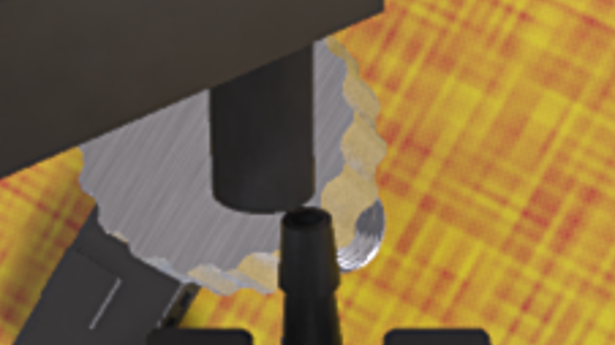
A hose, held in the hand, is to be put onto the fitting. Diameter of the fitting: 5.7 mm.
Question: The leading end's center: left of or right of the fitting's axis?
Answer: left

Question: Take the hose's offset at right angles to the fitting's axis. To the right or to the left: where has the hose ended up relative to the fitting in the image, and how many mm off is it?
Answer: To the left, 4 mm

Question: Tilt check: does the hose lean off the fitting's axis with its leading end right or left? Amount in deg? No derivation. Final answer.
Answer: left, 2°

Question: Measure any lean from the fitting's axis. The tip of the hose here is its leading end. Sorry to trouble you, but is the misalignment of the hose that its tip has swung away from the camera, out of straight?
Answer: No

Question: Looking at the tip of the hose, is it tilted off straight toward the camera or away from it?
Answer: Toward

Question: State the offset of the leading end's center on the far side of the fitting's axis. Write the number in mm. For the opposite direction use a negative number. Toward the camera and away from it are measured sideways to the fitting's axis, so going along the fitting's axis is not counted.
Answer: 2

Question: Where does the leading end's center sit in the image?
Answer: (263, 194)

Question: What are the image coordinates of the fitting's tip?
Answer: (306, 219)

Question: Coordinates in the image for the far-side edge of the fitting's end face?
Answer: (305, 206)

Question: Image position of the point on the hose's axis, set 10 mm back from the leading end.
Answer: (260, 82)

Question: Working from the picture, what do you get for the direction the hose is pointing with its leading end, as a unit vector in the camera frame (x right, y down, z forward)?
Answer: [0.00, 0.84, 0.55]

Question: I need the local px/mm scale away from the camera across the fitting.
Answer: 5.7

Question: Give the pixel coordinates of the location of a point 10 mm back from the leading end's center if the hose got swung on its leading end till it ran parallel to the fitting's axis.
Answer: (257, 86)

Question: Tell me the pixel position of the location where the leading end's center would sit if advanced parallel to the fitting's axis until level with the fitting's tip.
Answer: (264, 212)
